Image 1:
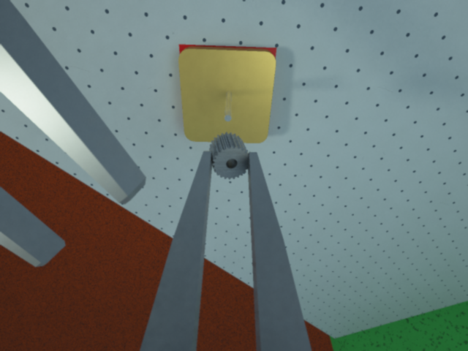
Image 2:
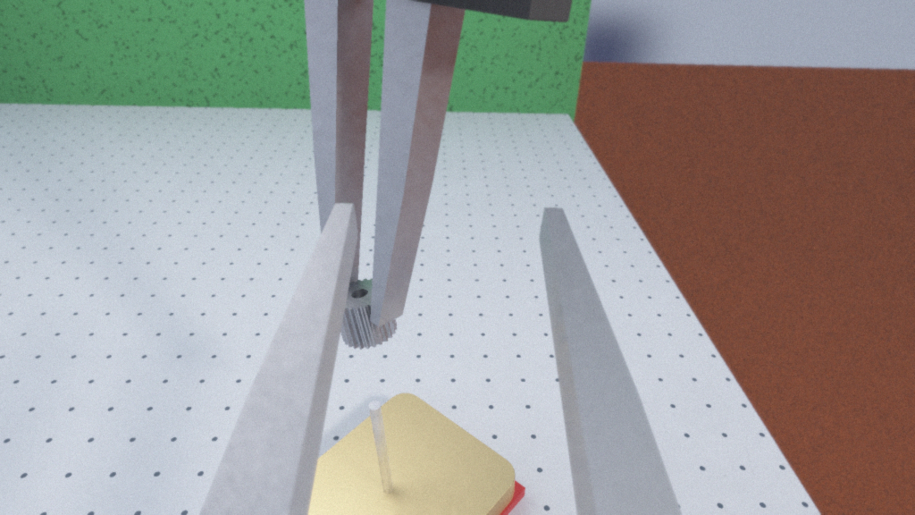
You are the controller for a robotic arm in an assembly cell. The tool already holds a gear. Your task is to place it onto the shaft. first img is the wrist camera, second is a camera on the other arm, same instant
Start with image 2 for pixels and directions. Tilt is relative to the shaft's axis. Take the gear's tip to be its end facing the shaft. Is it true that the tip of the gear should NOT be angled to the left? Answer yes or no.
no

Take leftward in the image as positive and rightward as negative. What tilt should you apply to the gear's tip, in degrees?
5°

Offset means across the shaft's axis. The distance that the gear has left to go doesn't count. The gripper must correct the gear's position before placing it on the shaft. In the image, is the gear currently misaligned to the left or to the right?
To the right

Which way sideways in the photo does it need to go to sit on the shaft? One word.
left

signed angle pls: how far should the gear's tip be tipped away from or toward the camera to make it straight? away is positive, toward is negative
+9°

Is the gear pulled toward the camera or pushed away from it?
pushed

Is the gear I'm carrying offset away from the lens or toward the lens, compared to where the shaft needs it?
It's offset away from the lens.
